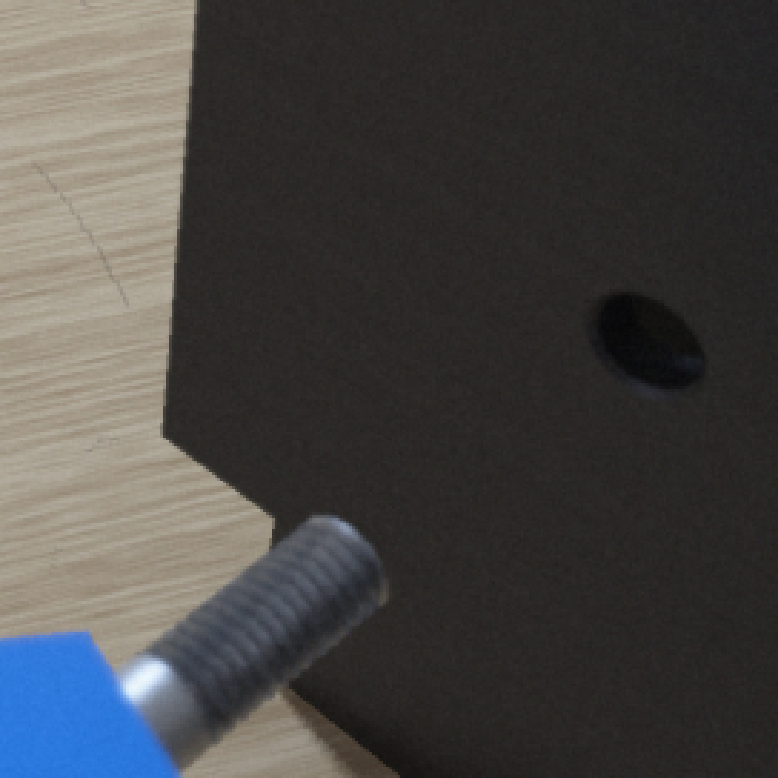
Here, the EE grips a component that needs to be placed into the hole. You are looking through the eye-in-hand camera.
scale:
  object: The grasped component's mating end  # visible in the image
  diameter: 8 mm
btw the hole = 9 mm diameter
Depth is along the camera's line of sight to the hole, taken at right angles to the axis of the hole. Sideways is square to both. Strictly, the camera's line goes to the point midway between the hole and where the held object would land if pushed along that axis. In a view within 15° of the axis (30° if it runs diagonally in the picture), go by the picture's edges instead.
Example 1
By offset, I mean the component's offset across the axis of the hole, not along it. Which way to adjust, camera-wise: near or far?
Near.

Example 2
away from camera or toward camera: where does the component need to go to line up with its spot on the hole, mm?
toward camera, 0.9 mm

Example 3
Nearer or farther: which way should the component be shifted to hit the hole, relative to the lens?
Nearer

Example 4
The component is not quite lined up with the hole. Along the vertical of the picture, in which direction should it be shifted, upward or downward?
Downward

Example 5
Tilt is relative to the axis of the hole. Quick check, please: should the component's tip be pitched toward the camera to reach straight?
No

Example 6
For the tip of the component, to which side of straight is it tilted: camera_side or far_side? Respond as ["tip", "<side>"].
["tip", "camera_side"]

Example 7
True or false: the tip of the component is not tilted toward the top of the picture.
True

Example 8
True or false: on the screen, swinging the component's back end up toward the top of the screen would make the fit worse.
True
